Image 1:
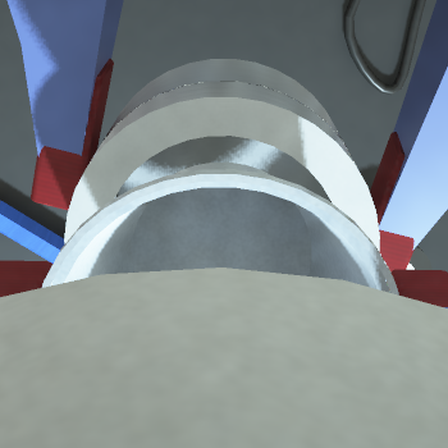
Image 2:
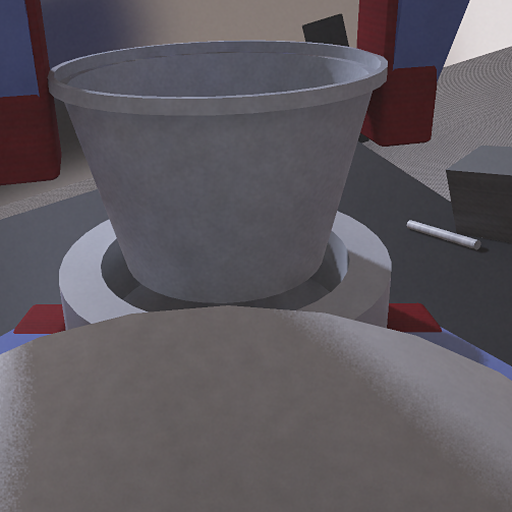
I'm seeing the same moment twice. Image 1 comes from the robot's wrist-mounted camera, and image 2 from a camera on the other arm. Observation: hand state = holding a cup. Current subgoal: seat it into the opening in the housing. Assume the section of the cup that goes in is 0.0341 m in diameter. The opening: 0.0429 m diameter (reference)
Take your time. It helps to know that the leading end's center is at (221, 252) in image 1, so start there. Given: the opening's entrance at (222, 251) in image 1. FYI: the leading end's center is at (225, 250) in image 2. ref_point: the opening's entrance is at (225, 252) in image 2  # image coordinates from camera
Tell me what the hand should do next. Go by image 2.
It's lined up and straight, so slide it straight in.
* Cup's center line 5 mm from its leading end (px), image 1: (221, 264)
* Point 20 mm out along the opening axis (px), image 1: (220, 303)
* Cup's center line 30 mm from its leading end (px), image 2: (218, 80)
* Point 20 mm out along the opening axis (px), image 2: (221, 143)
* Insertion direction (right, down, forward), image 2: [0.03, 0.93, 0.37]
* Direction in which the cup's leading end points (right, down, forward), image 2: [0.03, 0.93, 0.36]
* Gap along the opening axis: 0.2 mm
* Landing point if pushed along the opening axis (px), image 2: (225, 252)
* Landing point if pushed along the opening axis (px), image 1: (221, 252)
